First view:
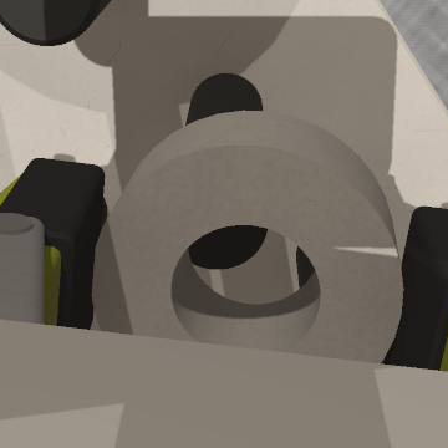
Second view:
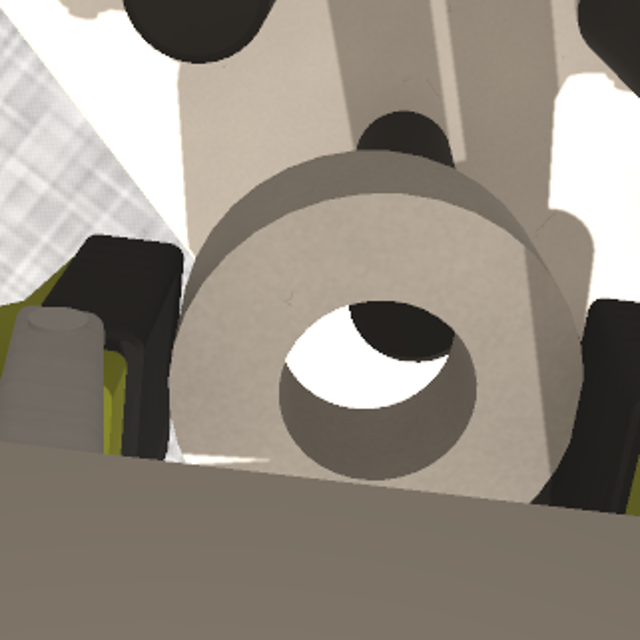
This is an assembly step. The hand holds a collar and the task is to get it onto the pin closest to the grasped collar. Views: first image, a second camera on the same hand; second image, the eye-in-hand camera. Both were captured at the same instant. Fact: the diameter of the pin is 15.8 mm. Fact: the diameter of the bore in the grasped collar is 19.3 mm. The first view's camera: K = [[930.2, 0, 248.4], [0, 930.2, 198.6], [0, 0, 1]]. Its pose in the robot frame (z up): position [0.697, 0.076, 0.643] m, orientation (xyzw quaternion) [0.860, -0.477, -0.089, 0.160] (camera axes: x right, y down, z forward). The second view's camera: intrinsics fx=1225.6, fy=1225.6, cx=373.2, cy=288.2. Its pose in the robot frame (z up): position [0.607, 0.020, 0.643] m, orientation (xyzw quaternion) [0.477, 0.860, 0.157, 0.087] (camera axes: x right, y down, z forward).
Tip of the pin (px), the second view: (416, 303)
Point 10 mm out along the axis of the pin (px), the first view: (213, 252)
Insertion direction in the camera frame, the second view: [0.00, -0.35, 0.94]
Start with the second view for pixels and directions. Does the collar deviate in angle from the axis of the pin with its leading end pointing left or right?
Left
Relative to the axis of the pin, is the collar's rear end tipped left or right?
Right
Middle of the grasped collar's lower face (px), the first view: (253, 244)
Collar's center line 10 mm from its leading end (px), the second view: (373, 367)
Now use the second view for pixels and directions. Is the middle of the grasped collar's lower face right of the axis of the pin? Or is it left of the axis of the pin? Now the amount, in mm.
5.7 mm left
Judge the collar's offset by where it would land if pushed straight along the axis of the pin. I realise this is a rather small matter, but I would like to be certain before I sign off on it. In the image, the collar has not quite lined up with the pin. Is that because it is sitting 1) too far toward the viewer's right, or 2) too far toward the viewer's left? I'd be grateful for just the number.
2
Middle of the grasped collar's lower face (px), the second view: (367, 329)
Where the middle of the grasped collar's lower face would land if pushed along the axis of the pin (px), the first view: (253, 224)
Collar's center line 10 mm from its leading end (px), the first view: (248, 274)
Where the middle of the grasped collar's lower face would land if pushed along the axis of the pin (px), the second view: (367, 304)
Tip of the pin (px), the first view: (216, 225)
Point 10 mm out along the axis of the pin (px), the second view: (420, 337)
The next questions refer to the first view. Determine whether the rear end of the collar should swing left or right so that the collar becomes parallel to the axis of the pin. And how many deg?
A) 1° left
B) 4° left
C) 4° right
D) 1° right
C
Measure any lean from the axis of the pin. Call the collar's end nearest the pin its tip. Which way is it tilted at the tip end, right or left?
right
